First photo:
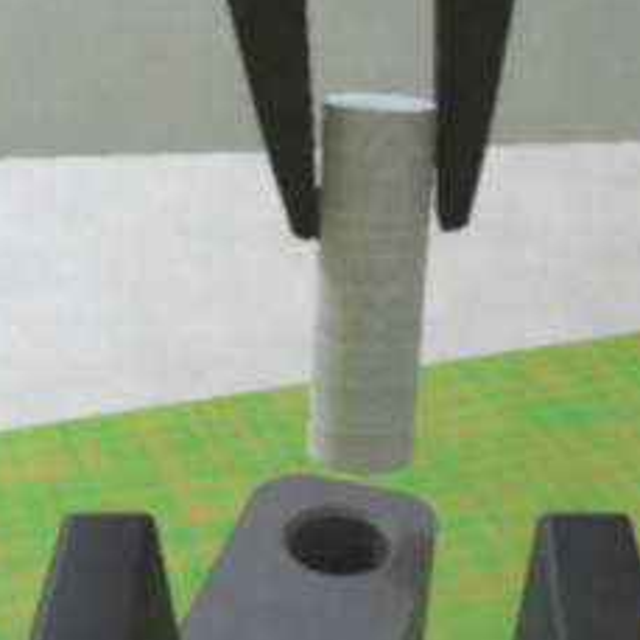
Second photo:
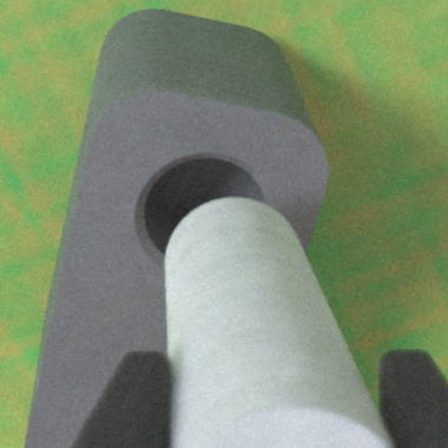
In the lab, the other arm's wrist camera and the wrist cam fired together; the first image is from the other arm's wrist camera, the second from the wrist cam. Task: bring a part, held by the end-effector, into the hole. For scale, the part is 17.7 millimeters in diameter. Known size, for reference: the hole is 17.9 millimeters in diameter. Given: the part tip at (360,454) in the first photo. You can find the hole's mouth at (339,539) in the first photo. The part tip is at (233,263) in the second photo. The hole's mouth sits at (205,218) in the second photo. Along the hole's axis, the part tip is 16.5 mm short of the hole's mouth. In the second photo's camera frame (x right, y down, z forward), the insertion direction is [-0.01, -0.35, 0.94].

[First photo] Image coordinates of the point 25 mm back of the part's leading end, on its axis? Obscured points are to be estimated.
(368,310)

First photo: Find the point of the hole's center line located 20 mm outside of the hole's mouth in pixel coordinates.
(346,441)

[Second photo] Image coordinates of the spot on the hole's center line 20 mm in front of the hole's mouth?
(215,290)

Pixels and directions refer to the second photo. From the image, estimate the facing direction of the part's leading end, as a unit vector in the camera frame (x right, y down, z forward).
[0.00, -0.17, 0.99]

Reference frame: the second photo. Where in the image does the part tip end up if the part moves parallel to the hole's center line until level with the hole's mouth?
(223,207)

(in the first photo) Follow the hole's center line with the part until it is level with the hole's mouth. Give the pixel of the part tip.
(354,533)

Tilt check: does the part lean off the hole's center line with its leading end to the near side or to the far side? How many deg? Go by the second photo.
far side, 10.4°

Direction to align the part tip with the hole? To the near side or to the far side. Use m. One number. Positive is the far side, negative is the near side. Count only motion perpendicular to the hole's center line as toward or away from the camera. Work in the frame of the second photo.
0.0014

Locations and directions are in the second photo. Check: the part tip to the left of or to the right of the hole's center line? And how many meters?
right, 0.0028 m

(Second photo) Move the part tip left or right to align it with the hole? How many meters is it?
left, 0.0028 m

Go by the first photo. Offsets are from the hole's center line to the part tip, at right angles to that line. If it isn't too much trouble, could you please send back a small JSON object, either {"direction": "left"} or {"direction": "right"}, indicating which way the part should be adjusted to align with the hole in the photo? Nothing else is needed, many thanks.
{"direction": "left"}
